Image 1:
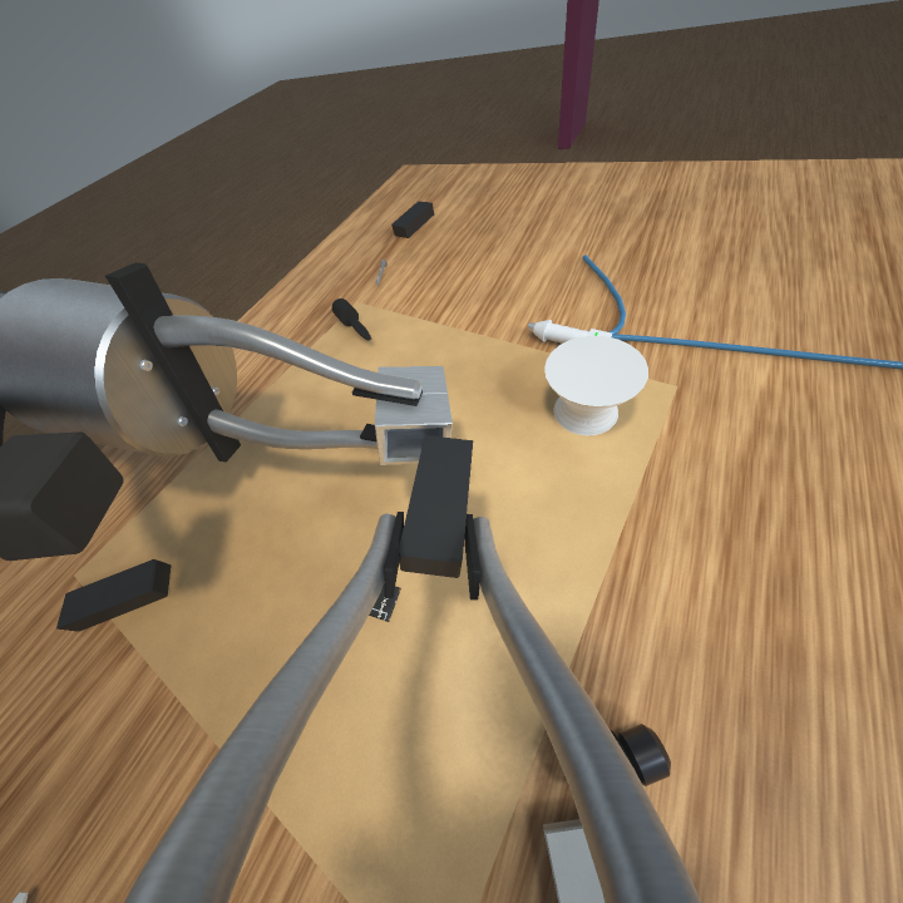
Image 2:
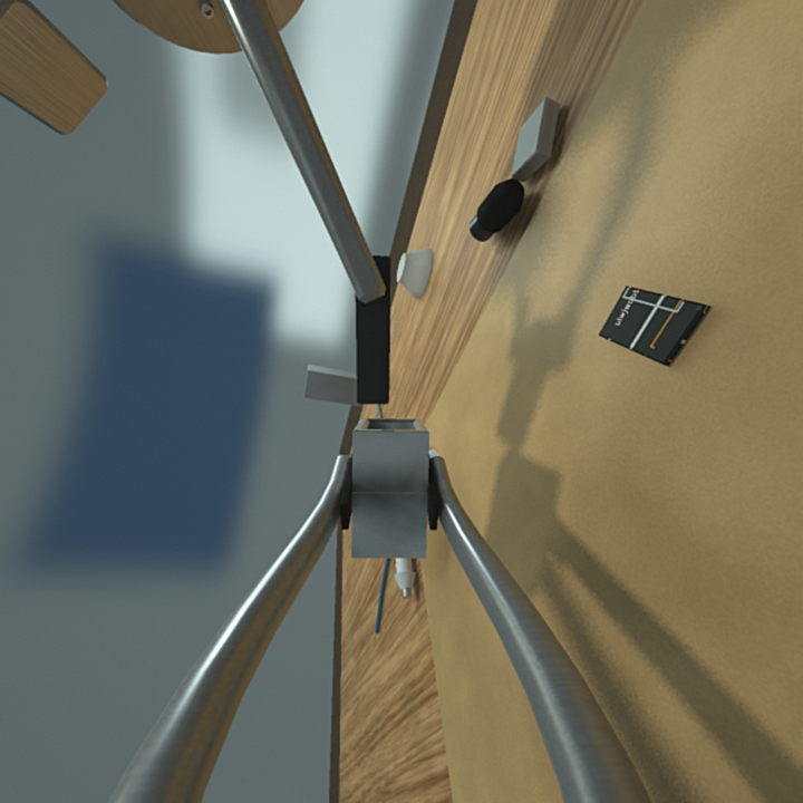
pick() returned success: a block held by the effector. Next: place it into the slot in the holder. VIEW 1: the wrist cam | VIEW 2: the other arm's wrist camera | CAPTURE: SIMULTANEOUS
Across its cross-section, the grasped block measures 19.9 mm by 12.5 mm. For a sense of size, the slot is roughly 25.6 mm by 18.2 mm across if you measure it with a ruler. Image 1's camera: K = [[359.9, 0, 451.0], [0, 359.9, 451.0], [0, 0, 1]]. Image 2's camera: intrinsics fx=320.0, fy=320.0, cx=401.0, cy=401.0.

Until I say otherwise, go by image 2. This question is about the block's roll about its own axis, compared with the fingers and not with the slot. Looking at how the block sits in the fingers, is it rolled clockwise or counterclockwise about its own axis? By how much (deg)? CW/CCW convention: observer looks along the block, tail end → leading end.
0°
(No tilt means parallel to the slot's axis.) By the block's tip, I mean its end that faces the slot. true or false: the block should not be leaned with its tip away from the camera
true
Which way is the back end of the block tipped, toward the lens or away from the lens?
Toward the lens
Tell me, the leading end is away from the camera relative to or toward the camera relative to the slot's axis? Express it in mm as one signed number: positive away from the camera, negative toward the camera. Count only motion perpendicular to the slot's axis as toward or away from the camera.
14.3
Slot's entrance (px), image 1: [414, 445]
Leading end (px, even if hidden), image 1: [448, 446]
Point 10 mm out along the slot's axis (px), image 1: [415, 462]
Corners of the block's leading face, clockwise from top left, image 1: [427, 435], [470, 440], [468, 457], [427, 453]
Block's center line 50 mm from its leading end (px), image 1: [431, 555]
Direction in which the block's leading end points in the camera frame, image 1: [0.10, -0.71, 0.69]
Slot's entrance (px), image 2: [391, 423]
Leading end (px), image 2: [374, 398]
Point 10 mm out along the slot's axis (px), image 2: [391, 397]
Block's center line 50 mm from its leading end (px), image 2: [374, 271]
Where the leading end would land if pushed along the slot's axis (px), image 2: [374, 418]
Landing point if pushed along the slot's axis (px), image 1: [446, 432]
